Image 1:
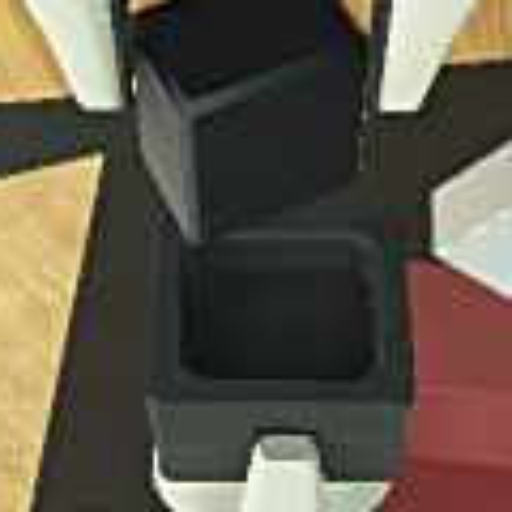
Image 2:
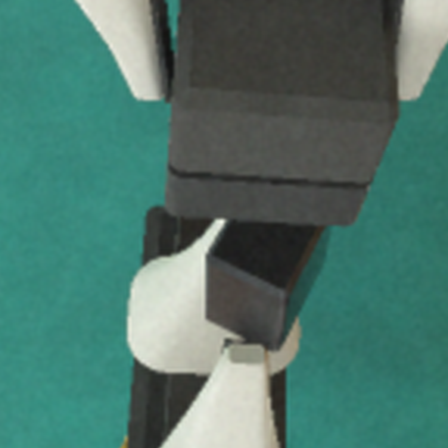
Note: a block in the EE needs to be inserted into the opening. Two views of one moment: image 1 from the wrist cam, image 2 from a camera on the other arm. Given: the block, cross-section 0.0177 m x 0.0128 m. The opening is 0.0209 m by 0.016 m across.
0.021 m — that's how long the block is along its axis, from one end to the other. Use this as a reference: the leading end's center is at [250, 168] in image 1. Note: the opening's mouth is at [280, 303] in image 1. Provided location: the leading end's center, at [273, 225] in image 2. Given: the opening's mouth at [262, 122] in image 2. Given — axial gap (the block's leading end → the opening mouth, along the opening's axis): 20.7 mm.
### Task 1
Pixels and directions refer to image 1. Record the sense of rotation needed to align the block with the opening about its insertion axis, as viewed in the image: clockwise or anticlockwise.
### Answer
clockwise
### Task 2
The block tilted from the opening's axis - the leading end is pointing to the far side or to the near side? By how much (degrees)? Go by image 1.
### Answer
Near side, 4 deg
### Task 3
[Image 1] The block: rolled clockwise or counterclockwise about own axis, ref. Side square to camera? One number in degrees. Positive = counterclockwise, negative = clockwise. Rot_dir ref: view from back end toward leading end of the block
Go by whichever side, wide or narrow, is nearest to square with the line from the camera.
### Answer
25
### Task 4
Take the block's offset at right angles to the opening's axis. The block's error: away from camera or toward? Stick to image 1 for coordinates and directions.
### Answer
Away from the camera.
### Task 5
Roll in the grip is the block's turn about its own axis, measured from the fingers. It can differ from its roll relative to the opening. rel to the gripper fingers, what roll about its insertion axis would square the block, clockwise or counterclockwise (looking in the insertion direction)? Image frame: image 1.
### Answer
clockwise
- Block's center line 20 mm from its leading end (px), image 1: [247, 30]
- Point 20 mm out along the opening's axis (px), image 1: [284, 208]
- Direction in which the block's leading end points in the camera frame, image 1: [0.01, 0.65, 0.76]
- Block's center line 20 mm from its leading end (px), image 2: [265, 287]
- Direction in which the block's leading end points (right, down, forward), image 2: [0.06, -0.59, -0.80]
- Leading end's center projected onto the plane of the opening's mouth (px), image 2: [294, 147]
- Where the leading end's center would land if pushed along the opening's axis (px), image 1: [249, 269]
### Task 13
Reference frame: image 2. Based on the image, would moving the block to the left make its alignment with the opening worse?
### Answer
No
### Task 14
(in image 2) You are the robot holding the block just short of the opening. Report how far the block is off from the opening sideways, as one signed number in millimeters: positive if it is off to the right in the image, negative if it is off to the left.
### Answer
+4.5 mm
